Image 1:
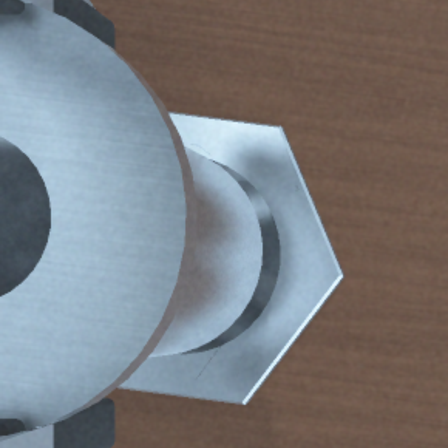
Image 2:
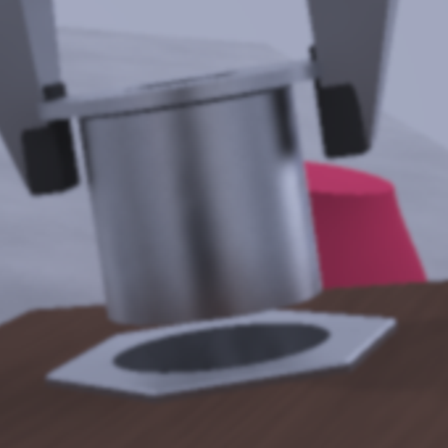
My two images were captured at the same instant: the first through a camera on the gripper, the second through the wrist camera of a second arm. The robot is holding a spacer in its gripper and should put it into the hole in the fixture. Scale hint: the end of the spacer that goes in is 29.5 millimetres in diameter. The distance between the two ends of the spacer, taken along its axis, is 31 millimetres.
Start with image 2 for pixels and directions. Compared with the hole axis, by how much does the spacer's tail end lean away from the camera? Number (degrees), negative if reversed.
0
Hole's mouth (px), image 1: (180, 254)
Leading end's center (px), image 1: (157, 250)
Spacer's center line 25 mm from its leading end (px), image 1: (14, 225)
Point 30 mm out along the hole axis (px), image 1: (24, 227)
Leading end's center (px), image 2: (213, 301)
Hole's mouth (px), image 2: (220, 346)
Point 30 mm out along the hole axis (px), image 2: (188, 133)
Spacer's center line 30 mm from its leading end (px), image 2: (181, 87)
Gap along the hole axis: 6.4 mm
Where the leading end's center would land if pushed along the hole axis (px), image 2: (220, 346)
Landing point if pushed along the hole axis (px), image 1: (181, 254)
